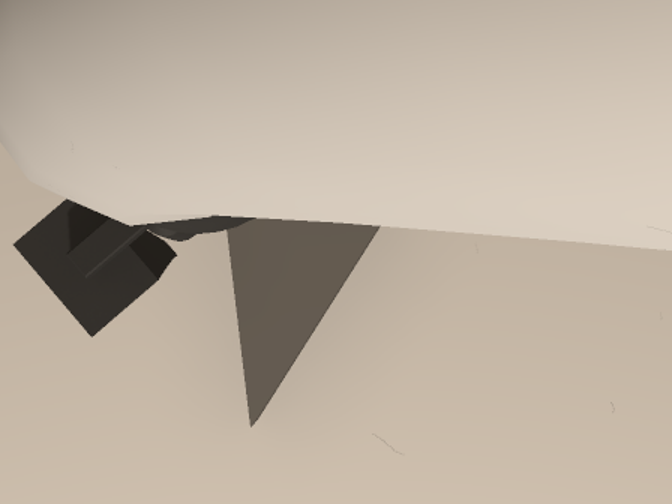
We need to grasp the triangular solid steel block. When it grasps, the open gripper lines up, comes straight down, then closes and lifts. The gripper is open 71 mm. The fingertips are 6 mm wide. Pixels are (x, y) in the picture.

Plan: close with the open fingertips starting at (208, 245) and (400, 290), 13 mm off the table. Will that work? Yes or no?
Yes
